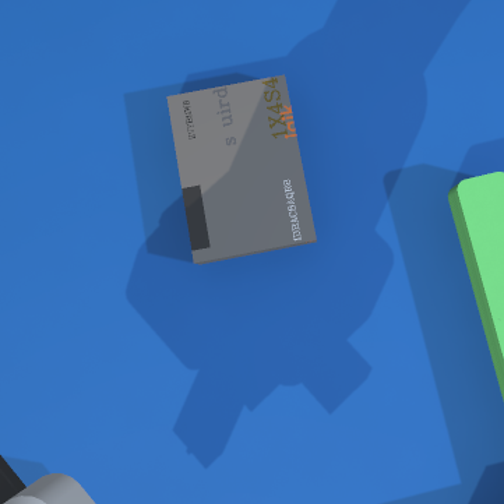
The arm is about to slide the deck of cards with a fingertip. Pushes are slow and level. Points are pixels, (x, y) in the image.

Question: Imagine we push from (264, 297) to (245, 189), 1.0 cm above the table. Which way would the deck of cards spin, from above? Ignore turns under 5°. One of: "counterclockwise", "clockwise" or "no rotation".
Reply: no rotation
